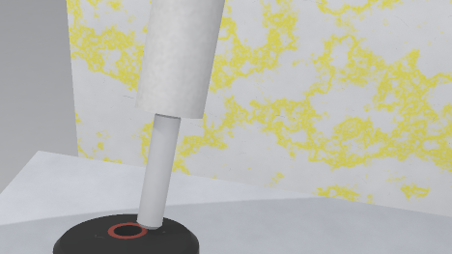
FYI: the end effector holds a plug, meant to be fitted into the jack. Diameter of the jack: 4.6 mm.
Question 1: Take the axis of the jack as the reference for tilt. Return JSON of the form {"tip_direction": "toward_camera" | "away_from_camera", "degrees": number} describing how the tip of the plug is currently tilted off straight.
{"tip_direction": "toward_camera", "degrees": 6.1}

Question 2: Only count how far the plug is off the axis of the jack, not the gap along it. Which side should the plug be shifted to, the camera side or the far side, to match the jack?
The far side, 1 mm.

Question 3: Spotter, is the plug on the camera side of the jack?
Yes

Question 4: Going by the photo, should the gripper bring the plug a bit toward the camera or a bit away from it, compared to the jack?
A bit away from the camera, 1 mm.

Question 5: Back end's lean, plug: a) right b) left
a

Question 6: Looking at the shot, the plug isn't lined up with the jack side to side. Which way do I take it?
Left

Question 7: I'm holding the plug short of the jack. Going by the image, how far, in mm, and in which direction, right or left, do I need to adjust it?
3 mm, left
